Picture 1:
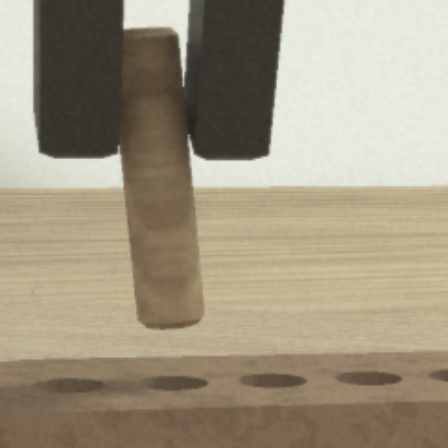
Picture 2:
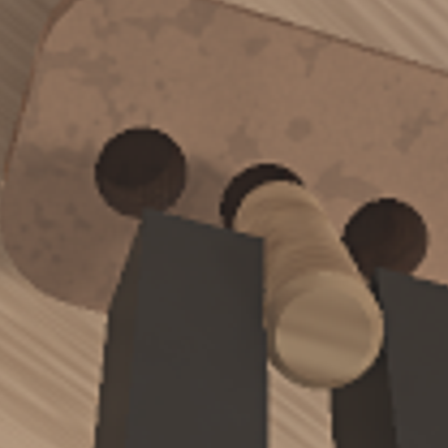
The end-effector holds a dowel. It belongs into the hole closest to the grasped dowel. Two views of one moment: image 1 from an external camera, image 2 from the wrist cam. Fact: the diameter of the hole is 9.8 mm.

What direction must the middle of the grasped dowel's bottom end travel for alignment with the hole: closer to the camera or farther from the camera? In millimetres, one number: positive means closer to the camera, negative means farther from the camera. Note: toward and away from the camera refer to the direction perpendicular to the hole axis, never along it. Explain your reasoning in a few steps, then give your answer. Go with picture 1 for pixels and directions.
Picture 1: tip at (172,324), hole at (172,383)
Picture 2: tip at (279,224), hole at (265,208)
Let g be the gap along the axis, d the offset away from picture 1's camera, and s the offset to the right in picture 1
s ≈ 0.0 mm
In picture 1 it looks 8.1 mm out along the axis: 0.98 g + 0.21 d = 8.1
In picture 2 it looks 0.2 mm across the axis (right is positive): 0.86 d + 0.51 s = 0.2
Solving: g = 8.2 mm, d = 0.2 mm
Answer: 0.2
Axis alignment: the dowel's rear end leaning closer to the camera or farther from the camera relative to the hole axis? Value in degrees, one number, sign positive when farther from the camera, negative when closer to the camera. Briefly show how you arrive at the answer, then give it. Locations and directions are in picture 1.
If it were straight, the dowel would be seen about 80° from end-on
It's seen about 79° from end-on
Its rear end leans 80 - 79 = 1° closer to the camera, so its tip points farther from the camera
Answer: -1
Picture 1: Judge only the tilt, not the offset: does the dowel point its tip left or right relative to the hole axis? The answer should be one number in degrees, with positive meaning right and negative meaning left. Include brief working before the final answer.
Tip at (172,324)
30 mm back along its center line: (150,102)
If it were straight, that would be at (169,102)
The difference has a component of 19.7 px left
At about 7.67 px/mm, that's 19.7 / 7.67 = 2.6 mm
Its rear end leans asin(2.6 / 30) = 5° that way, so its tip points right
Answer: 5
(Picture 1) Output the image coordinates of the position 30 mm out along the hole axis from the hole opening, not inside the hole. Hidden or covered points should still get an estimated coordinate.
(170,164)
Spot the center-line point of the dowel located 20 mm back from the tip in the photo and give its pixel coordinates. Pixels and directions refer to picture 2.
(298,271)
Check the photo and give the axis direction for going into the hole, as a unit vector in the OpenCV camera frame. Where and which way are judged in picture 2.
[-0.14, -0.26, 0.96]
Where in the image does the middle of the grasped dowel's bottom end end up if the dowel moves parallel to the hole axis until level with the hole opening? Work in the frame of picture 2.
(266,206)
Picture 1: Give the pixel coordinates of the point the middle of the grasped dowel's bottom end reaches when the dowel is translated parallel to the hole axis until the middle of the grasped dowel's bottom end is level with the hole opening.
(172,382)
